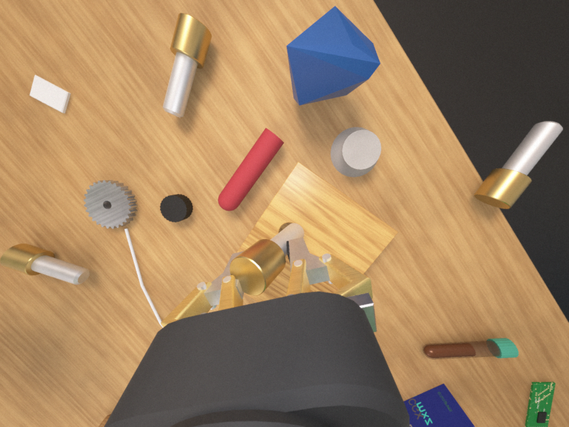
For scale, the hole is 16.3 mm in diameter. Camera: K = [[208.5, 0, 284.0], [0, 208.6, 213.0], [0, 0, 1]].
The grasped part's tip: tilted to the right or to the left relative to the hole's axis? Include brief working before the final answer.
Tip at (296, 231)
50 mm back along its center line: (262, 262)
If it were straight, that would be at (296, 254)
The difference has a component of 35.5 px to the left
At about 1.73 px/mm, that's 35.5 / 1.73 = 20.5 mm
Its tail end leans asin(20.5 / 50) = 24° that way, so its tip points to the right
Answer: right
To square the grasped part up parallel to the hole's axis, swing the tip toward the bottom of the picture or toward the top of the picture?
down
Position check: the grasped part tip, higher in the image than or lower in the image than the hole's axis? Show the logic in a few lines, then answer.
Tip at (296, 231), hole at (289, 232)
Gap along the axis ≈ 6.9 mm
Pushed straight in, it lands at (296, 229)
Its miss has a component of 3.6 px toward the top of the picture
Scale that way ≈ 1.17 px/mm
Offset = 3.6 / 1.17 = 3.1 mm
Answer: higher
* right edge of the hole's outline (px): (298, 232)
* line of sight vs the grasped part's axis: 33°
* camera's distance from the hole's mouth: 17.4 cm
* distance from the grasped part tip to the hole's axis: 6.8 mm
